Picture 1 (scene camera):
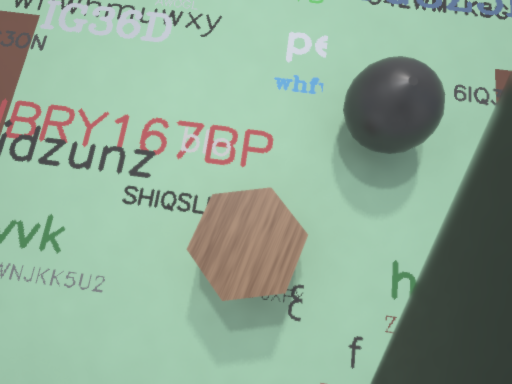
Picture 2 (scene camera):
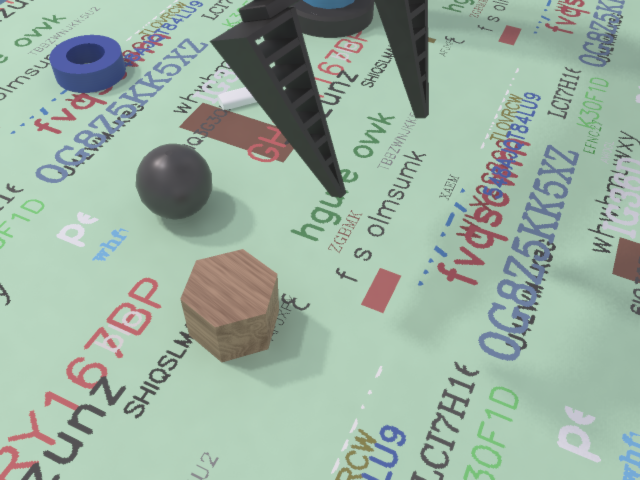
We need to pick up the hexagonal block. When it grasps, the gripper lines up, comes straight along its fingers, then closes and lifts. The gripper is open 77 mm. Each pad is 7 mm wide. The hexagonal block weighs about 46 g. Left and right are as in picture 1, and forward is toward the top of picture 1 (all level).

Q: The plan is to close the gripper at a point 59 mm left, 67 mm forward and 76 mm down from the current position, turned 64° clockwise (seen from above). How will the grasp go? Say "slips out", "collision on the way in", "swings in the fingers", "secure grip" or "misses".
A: secure grip
